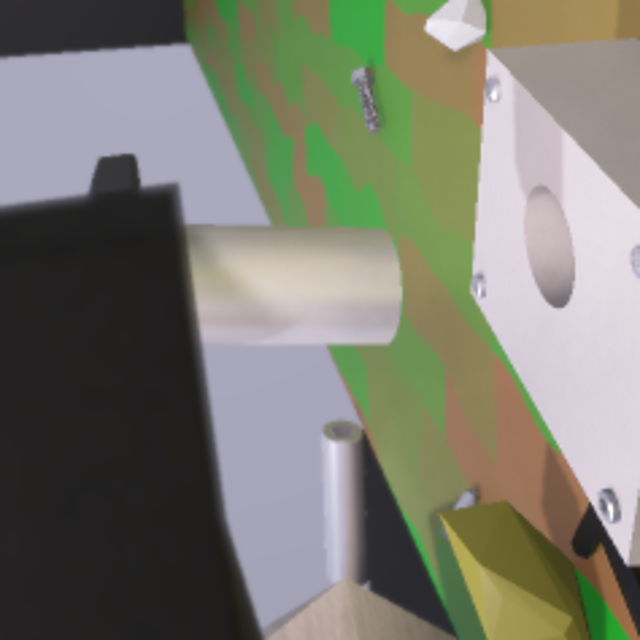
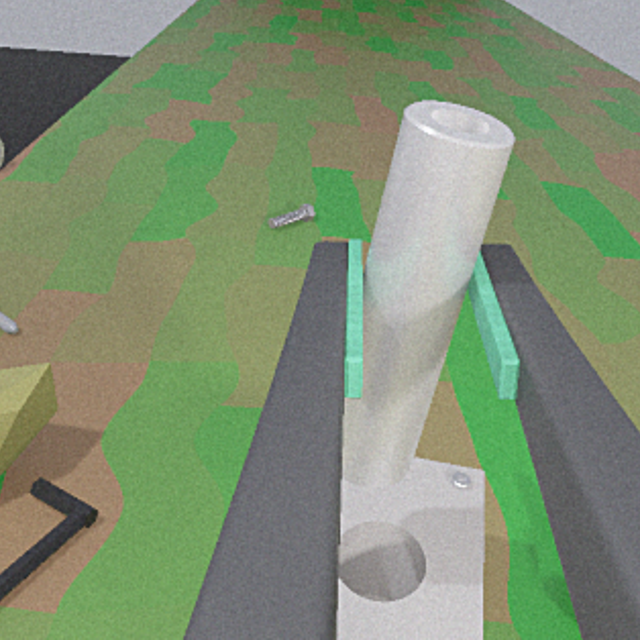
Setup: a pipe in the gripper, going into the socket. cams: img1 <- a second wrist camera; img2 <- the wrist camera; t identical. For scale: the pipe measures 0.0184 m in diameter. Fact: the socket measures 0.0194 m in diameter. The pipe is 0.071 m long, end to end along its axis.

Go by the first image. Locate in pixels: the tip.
[381, 285]
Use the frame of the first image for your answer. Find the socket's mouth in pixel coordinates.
[548, 246]
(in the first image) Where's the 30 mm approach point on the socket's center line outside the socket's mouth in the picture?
[361, 260]
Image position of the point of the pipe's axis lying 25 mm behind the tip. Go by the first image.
[229, 283]
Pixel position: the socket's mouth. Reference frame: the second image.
[379, 559]
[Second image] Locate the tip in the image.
[366, 449]
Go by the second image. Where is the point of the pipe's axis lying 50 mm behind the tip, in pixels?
[428, 231]
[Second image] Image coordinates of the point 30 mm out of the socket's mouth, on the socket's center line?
[394, 442]
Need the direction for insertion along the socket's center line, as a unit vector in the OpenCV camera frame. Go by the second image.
[-0.09, 0.94, 0.32]
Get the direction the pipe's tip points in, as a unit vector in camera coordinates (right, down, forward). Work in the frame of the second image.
[-0.21, 0.91, 0.37]
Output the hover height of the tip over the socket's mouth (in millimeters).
26.5 mm
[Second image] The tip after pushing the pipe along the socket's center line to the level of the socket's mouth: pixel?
[354, 551]
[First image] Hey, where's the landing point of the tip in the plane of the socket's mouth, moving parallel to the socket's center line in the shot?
[544, 272]
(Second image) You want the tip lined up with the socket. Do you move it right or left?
right
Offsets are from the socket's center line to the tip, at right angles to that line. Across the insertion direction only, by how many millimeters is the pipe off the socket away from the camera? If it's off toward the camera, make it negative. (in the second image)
+0.8 mm
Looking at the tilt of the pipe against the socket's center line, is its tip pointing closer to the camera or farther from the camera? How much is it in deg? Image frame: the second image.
farther, 2.4°
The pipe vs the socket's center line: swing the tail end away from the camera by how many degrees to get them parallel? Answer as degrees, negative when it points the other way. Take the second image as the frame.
2.4
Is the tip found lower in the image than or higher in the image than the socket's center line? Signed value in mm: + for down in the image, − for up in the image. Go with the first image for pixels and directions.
4.1
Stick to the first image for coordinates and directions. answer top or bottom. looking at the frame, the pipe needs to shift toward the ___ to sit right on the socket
top
